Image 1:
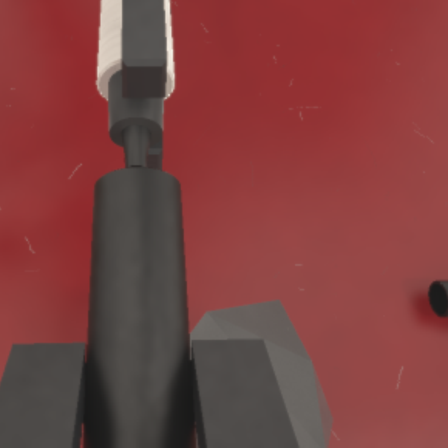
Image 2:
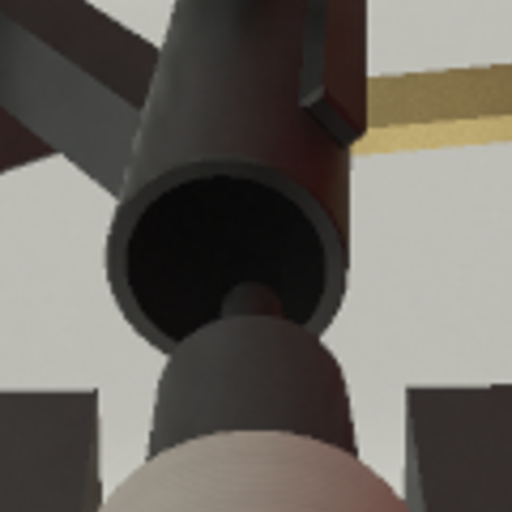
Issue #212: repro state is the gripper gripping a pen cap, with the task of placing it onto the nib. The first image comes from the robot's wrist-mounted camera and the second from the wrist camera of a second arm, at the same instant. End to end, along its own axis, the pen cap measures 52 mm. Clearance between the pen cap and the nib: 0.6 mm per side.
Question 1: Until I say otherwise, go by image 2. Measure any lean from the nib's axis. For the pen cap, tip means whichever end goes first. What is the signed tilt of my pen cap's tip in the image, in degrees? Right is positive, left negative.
-4°
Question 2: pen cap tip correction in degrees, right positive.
4
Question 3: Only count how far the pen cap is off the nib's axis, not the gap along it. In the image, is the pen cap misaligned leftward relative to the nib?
Yes
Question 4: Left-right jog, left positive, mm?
-1.9 mm
